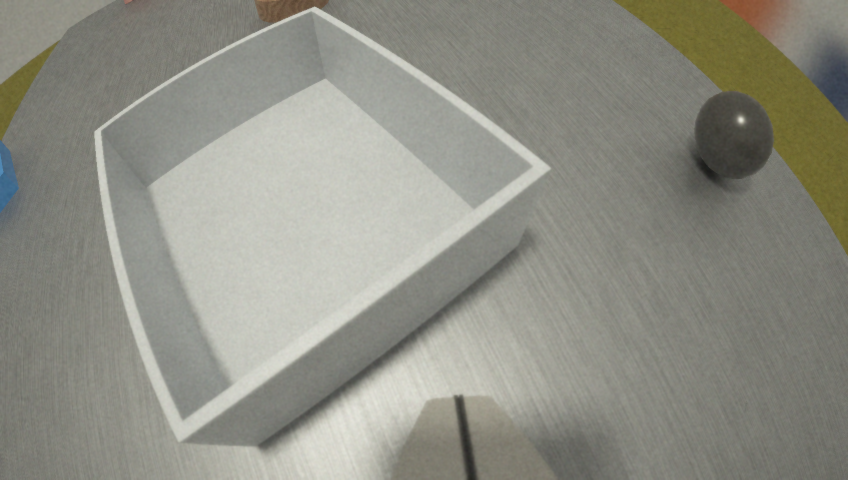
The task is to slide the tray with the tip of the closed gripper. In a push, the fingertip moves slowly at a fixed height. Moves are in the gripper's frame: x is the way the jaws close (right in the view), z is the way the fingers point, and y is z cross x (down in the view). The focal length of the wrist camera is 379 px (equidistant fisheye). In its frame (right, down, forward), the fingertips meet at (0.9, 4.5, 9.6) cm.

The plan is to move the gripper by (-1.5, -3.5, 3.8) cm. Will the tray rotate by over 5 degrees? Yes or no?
Yes
